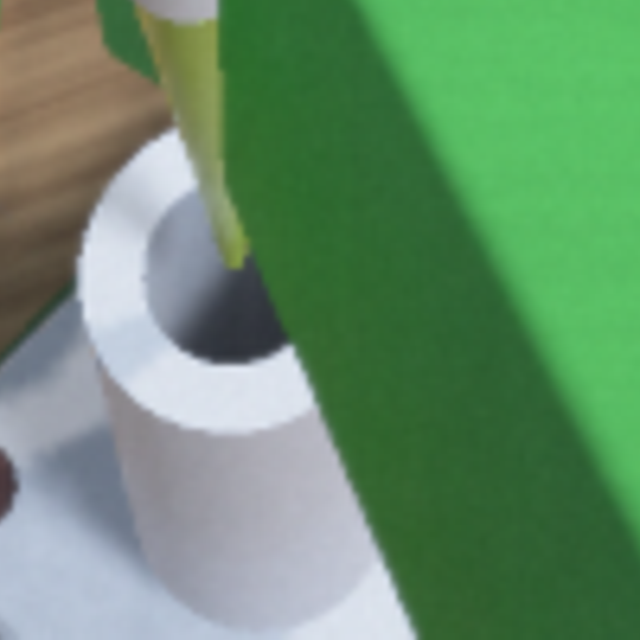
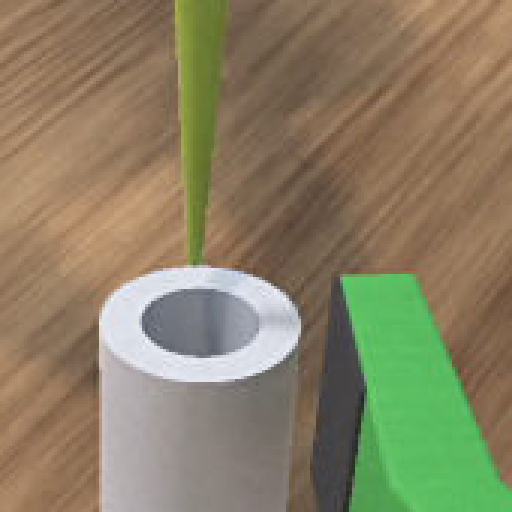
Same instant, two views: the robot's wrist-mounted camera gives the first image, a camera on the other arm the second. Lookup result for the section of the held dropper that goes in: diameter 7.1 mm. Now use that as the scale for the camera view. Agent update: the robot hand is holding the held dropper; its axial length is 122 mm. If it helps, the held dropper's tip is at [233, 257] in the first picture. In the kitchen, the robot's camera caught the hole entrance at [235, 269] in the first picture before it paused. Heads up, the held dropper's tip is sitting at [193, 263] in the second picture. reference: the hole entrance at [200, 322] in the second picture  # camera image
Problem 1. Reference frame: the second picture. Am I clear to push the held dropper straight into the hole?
Yes. It's lined up and straight, so guide it straight in.
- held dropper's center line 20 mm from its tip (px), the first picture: [217, 142]
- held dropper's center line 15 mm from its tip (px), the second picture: [197, 123]
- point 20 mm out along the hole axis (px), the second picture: [206, 139]
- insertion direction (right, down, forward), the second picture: [0.00, 0.88, 0.47]
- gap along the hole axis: 6.2 mm
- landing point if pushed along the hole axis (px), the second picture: [192, 316]
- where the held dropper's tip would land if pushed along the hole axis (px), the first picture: [237, 288]

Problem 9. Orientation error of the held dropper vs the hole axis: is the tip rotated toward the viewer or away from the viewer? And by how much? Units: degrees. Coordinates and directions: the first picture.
0°

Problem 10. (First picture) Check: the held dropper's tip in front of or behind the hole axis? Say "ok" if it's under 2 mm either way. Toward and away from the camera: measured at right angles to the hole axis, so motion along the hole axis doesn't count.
ok

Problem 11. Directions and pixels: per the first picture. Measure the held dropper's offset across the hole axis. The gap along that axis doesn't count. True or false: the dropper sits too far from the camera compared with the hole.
False
